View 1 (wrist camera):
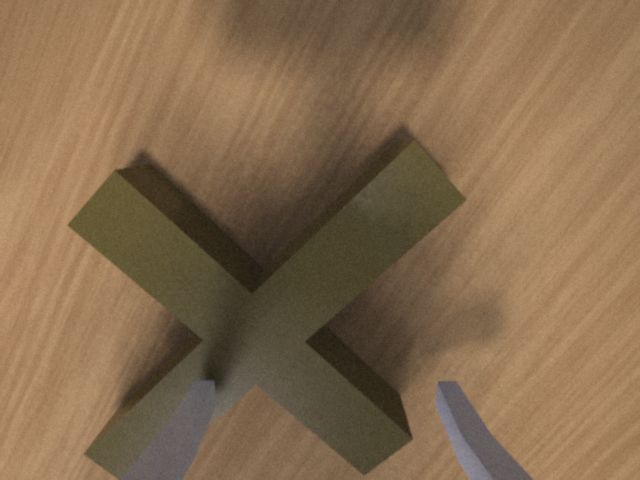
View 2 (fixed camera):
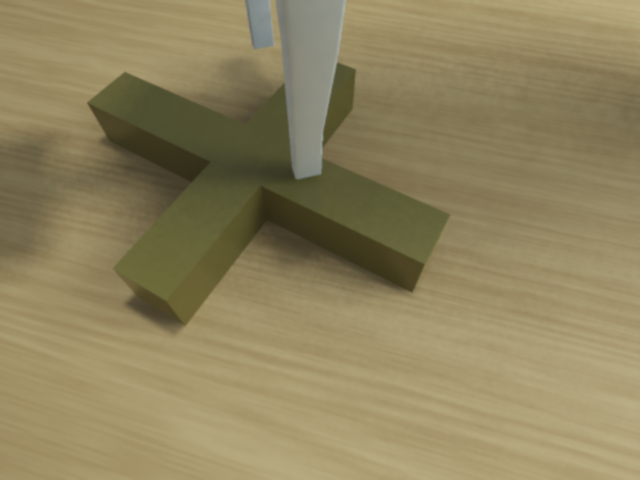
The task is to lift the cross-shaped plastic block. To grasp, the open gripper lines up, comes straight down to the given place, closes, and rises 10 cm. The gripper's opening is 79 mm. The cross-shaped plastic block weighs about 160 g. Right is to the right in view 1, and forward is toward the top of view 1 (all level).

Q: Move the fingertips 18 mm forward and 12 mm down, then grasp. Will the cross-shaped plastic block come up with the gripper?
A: No.

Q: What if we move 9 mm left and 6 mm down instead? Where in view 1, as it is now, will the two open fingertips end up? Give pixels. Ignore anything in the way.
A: (194, 382) and (406, 383)
